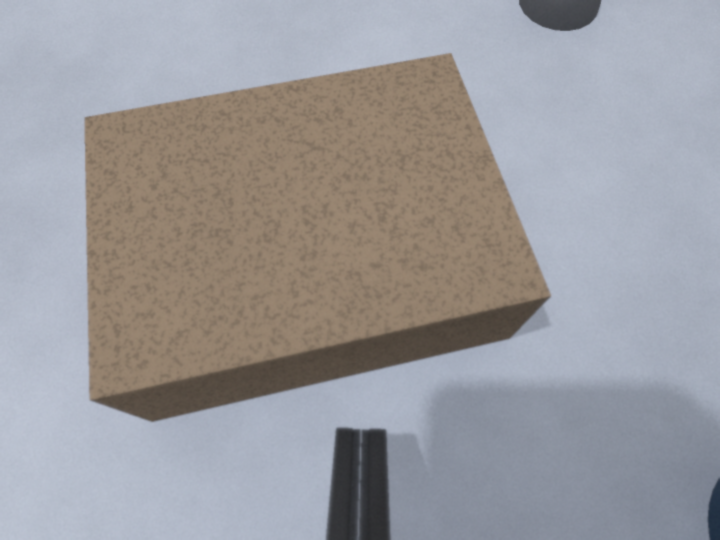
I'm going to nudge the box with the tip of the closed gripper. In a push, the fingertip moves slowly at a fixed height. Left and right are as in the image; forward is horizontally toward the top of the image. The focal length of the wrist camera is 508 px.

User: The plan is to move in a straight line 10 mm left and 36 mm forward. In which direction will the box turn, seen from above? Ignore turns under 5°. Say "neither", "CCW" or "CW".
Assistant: neither
